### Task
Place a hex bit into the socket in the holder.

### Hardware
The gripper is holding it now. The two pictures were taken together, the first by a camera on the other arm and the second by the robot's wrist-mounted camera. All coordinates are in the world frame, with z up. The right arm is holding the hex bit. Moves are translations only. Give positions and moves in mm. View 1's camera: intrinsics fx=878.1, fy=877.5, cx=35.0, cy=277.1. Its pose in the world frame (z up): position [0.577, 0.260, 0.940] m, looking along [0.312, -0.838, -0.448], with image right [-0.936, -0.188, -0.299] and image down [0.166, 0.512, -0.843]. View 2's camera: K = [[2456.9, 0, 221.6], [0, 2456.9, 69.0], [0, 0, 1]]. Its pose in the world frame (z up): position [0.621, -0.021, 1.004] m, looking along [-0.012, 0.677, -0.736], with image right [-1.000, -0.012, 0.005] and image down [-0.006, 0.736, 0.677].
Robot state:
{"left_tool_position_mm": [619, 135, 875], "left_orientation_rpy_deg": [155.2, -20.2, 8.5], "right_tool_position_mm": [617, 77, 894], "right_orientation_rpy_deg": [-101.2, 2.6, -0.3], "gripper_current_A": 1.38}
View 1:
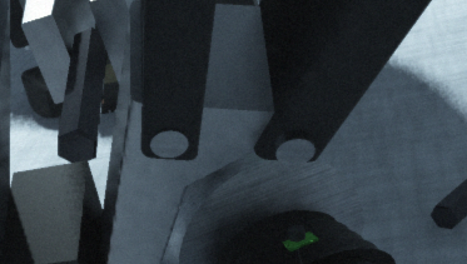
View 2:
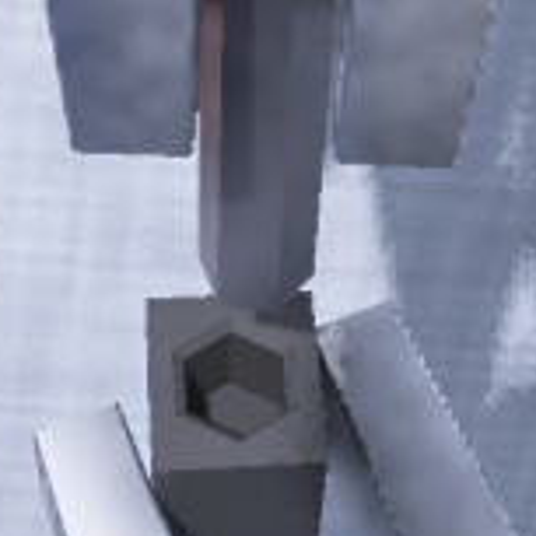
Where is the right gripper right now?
[617, 77, 894]
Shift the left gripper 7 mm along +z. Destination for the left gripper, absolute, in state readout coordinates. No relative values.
[619, 135, 882]
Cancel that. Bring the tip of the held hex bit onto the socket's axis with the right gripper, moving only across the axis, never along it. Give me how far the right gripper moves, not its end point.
[1, 0, 1]
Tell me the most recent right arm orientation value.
[-101.2, 2.6, -0.3]
